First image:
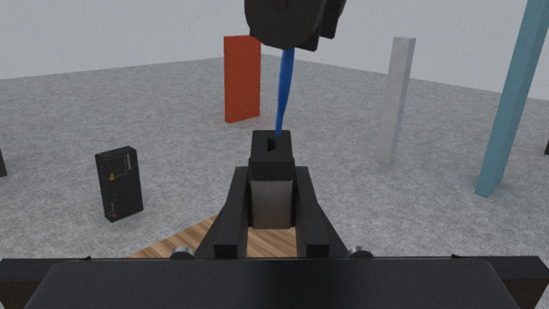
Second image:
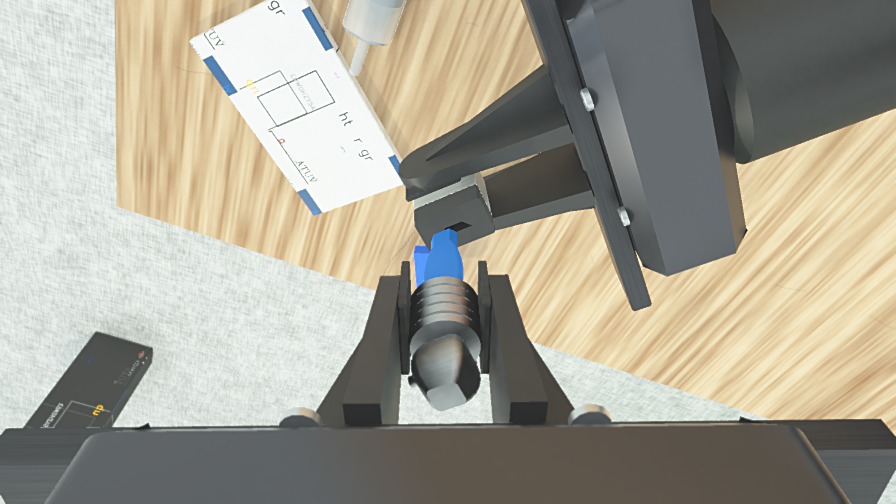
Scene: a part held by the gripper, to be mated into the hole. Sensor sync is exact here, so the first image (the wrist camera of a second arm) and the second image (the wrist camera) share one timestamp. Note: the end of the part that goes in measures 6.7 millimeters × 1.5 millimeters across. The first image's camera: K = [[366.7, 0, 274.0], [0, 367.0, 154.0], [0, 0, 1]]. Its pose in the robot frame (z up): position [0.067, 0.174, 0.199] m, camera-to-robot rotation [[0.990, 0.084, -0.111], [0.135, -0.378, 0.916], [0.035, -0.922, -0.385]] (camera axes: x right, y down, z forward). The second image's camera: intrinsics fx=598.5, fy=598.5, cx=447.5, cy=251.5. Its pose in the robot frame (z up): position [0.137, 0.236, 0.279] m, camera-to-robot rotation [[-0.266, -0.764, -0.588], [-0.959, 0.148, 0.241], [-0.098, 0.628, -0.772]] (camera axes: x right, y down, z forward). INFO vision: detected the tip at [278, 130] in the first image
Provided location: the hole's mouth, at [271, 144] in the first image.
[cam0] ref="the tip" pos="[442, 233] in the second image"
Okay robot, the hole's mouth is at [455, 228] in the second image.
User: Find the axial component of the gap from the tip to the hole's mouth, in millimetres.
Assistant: 3.0 mm
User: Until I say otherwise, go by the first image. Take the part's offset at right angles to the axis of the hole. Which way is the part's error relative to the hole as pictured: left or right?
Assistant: Right
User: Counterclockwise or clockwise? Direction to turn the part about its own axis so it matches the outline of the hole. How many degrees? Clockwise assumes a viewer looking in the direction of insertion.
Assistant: Counterclockwise, 0.2°
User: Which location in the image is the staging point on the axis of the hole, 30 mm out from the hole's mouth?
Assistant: [271, 34]
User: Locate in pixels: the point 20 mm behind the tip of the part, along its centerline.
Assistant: [287, 60]
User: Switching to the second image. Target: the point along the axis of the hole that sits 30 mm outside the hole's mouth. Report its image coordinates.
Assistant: [465, 312]
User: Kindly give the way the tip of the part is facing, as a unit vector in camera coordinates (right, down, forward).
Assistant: [-0.02, -0.52, 0.85]
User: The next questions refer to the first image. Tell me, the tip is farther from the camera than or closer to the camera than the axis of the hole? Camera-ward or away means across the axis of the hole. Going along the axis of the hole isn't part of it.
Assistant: Farther
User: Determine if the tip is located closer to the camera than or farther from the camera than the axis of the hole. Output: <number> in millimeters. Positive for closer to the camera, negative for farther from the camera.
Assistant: -2.7
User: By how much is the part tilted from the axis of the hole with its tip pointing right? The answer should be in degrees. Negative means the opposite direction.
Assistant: -6.4
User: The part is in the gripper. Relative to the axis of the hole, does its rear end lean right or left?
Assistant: Right
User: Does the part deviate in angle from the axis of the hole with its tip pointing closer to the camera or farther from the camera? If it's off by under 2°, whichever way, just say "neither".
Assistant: neither
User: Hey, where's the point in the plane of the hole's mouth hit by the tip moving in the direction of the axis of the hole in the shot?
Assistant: [277, 139]
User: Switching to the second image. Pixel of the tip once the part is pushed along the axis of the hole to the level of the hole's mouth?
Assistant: [441, 226]
